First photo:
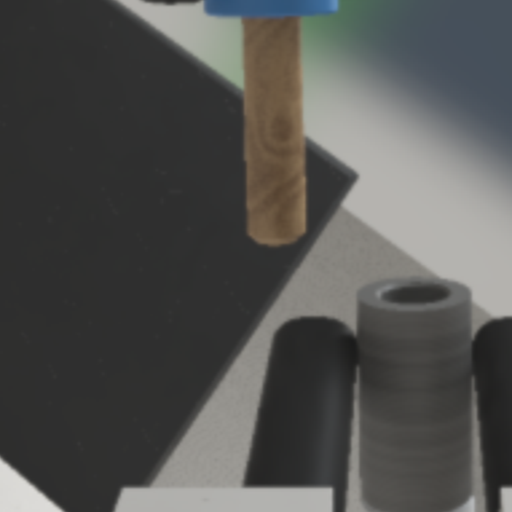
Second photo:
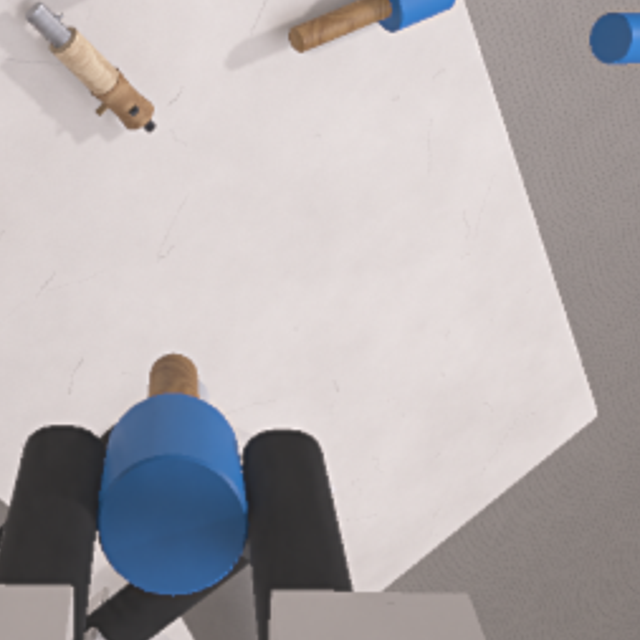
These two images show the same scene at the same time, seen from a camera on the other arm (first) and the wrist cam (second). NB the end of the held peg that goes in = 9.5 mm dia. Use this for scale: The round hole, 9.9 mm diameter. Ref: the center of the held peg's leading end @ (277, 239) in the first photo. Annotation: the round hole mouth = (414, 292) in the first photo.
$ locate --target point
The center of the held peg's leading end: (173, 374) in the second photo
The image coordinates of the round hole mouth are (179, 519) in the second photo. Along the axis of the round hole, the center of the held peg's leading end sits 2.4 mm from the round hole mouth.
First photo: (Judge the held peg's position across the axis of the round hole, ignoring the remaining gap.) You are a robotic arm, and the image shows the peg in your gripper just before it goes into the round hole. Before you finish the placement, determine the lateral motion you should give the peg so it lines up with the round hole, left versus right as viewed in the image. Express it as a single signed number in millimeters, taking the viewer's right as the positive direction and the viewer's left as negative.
+20.7 mm

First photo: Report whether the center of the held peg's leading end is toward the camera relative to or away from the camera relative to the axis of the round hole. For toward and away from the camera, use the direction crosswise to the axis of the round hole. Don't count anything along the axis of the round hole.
away

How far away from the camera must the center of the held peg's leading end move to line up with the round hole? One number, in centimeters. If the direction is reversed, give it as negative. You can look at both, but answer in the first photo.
-2.41

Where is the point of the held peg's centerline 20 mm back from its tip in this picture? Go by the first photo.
(274, 118)

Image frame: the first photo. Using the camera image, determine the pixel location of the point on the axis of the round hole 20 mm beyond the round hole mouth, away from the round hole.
(411, 155)

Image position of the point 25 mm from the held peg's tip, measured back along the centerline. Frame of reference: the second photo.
(173, 425)

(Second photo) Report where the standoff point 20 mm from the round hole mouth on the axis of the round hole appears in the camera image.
(179, 572)

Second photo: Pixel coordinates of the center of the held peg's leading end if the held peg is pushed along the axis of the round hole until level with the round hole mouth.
(173, 369)

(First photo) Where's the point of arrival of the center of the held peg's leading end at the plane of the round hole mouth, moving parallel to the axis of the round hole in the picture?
(277, 254)

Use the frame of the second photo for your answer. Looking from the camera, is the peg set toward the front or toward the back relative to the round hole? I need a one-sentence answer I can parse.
It is set toward the front.

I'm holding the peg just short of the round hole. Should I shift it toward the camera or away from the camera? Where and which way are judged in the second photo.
I should shift it away from the camera.

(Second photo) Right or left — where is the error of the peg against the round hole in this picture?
Left

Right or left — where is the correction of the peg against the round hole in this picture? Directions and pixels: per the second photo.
Right
